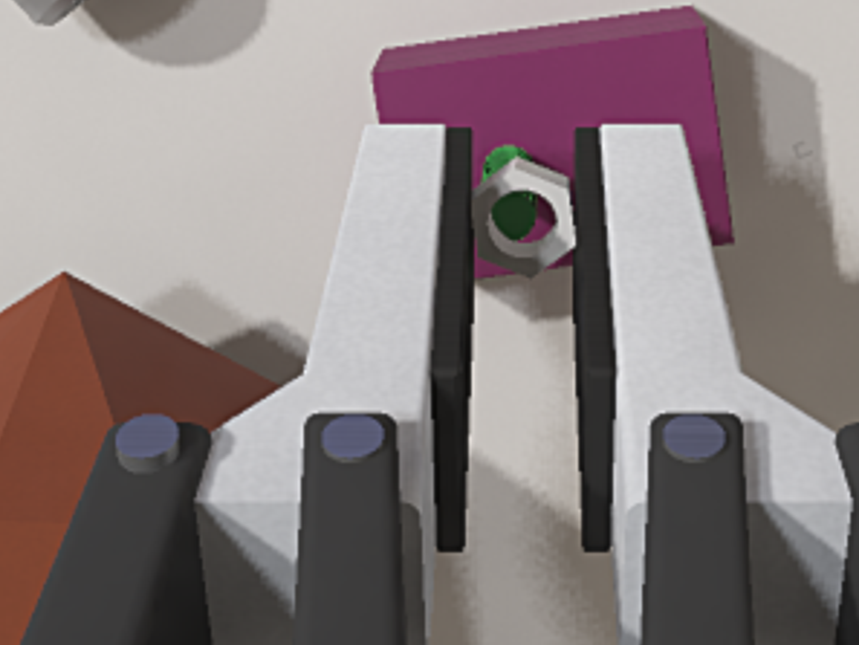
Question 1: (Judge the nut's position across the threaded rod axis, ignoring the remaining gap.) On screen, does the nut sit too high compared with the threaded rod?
Yes
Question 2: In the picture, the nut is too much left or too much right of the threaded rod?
Too much right
